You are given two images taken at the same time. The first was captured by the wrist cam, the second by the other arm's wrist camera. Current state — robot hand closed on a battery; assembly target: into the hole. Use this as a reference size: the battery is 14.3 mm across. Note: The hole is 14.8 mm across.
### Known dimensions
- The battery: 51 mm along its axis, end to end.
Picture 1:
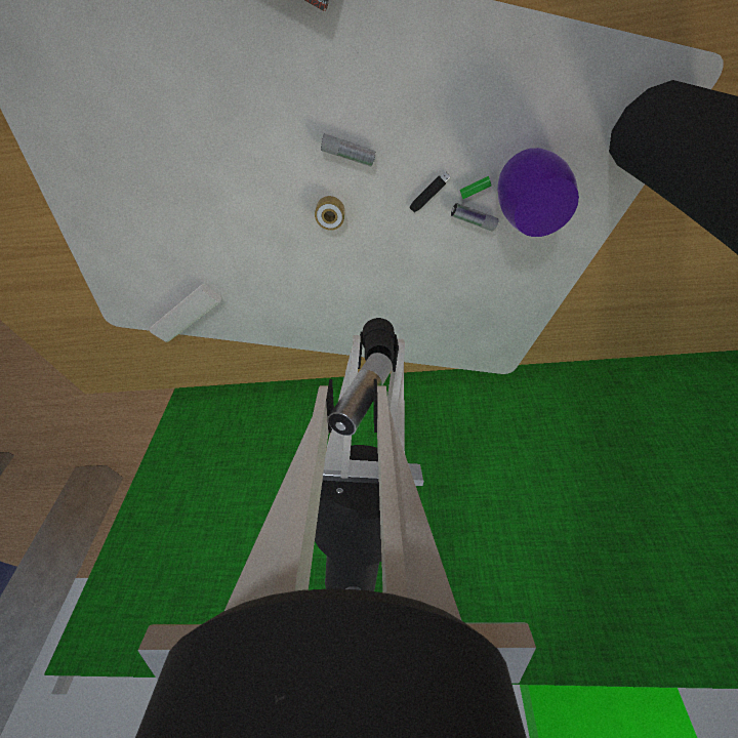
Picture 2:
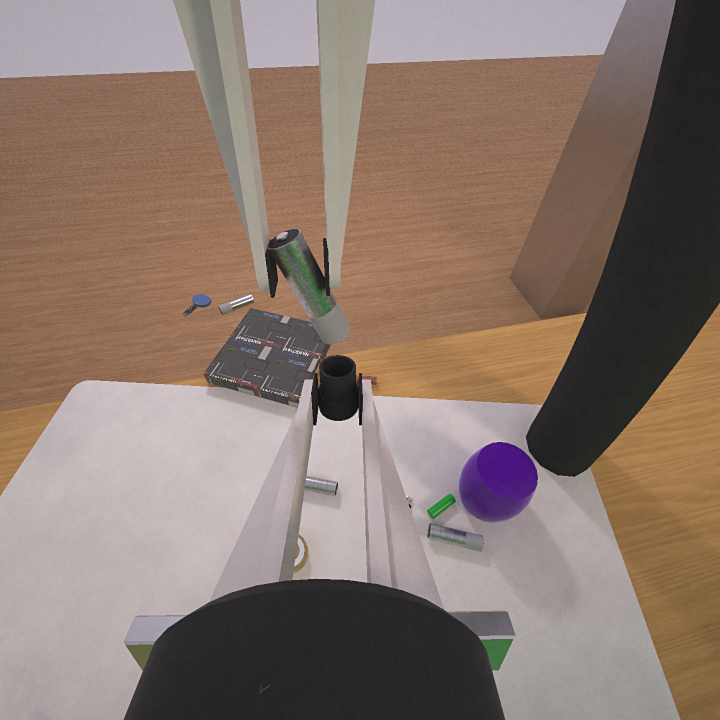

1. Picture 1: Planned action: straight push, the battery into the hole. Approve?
No. Tilt the battery's rear end 22 degrees to the right, pivoting on its tip. Move the battery 5.5 mm away from the viewer. Then slide it straight in.
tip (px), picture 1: (380, 363)
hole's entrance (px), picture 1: (379, 355)
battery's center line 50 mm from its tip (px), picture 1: (341, 424)
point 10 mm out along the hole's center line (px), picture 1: (379, 365)
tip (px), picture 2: (336, 334)
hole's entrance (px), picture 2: (337, 366)
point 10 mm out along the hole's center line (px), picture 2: (337, 350)
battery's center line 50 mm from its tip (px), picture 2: (283, 238)
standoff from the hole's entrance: 15.1 mm
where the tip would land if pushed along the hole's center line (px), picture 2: (337, 359)
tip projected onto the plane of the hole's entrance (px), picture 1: (379, 348)
